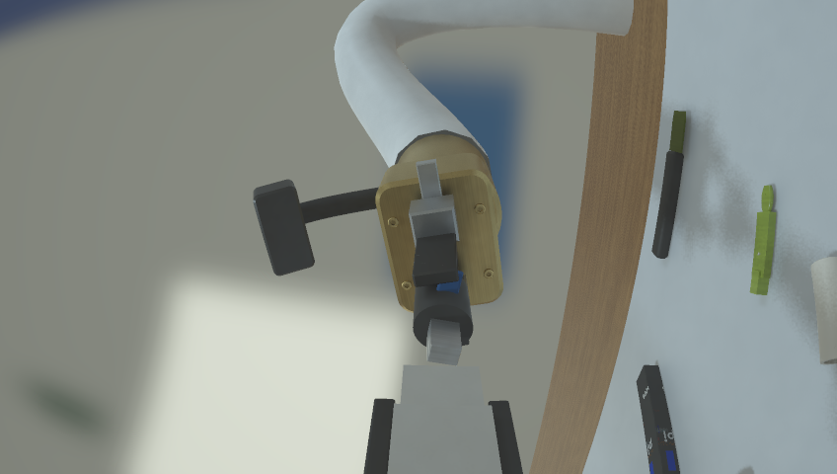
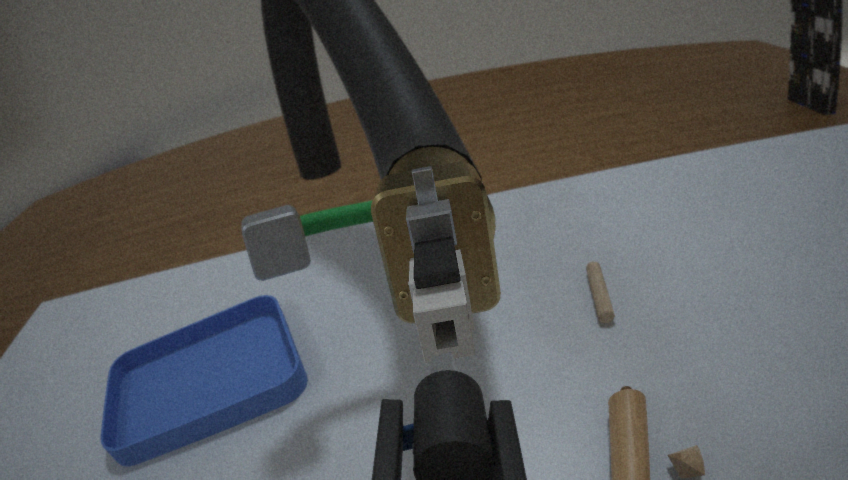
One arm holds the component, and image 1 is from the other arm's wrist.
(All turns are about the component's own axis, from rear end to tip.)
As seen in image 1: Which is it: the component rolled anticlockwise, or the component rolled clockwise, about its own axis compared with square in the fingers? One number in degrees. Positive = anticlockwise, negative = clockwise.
-21.0
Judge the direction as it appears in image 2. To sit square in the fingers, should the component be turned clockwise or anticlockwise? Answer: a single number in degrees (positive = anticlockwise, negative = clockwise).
-21.0
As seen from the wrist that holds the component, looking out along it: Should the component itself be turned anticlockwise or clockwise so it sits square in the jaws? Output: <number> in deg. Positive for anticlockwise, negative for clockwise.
-21.0
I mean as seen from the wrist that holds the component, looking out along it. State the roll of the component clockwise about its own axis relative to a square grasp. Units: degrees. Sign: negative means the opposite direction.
-21.0
